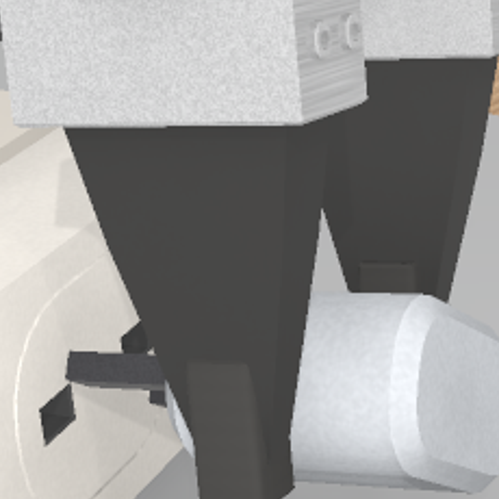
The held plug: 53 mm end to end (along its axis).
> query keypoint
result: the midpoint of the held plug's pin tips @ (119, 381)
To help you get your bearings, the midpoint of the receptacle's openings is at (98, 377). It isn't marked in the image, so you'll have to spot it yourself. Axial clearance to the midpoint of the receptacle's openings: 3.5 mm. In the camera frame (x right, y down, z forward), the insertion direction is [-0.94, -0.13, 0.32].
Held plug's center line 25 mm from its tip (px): (279, 389)
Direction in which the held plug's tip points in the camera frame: [-0.93, -0.03, 0.37]
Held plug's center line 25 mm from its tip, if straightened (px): (281, 405)
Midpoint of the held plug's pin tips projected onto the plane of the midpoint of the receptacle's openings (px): (98, 378)
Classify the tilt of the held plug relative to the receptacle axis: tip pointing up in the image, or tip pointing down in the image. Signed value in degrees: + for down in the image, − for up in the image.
5
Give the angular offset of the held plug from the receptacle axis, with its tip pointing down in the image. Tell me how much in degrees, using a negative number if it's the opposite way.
5
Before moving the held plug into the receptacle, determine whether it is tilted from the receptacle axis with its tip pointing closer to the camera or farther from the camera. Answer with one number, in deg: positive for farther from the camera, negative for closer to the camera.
3
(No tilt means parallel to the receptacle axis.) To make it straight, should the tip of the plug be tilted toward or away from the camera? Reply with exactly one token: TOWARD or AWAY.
TOWARD
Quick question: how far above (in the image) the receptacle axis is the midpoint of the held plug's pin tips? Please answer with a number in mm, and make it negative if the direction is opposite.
0
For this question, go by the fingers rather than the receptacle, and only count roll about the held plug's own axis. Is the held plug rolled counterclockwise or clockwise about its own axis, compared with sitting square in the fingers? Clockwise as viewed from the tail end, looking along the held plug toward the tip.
Clockwise
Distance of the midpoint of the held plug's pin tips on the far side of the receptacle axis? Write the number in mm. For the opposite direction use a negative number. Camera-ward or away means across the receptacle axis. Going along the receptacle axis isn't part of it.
0
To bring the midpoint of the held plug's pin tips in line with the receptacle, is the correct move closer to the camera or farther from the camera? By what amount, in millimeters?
0 mm
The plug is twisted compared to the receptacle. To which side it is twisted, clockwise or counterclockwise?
Clockwise
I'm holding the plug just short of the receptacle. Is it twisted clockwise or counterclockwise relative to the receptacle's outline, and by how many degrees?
Clockwise, 36 degrees.
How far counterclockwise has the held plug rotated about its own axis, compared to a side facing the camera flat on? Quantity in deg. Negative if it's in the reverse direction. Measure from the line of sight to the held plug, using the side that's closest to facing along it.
-7
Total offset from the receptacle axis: 0 mm
